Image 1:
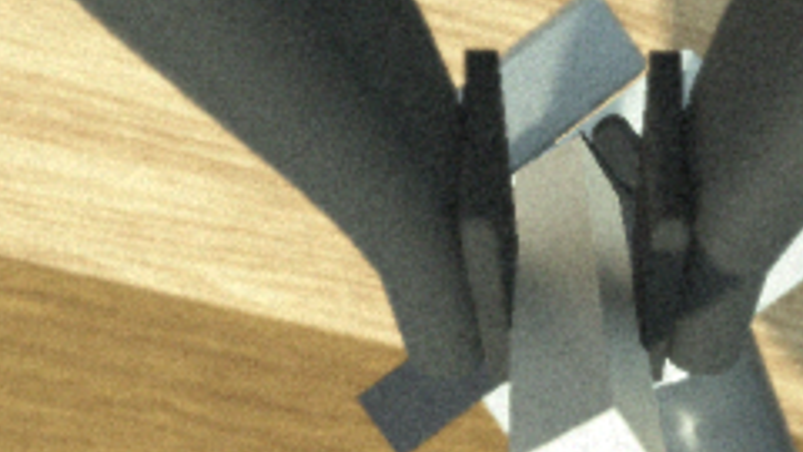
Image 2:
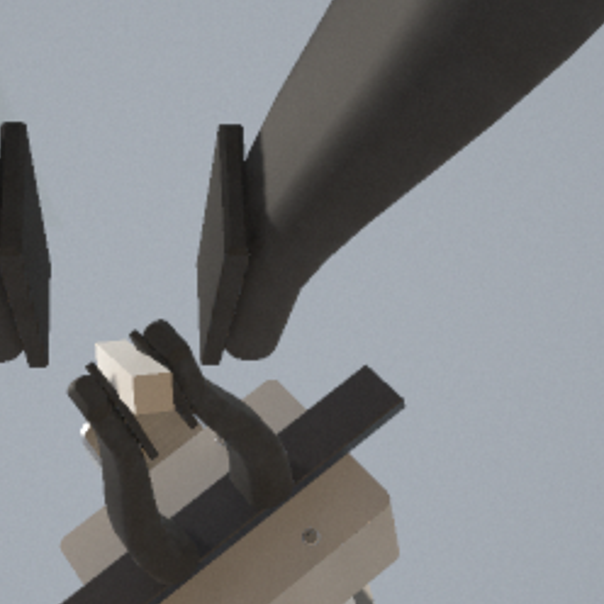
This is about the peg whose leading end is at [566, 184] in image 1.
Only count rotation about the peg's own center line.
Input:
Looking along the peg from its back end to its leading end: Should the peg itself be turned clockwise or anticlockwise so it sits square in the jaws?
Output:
Clockwise
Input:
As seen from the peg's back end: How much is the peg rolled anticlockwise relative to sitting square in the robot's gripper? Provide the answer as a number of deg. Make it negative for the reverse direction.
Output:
31
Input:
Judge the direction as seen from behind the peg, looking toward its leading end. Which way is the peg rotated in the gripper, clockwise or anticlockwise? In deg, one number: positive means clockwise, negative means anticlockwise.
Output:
-31
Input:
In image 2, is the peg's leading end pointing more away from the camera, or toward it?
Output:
Toward
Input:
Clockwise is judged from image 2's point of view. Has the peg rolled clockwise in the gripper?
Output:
Yes
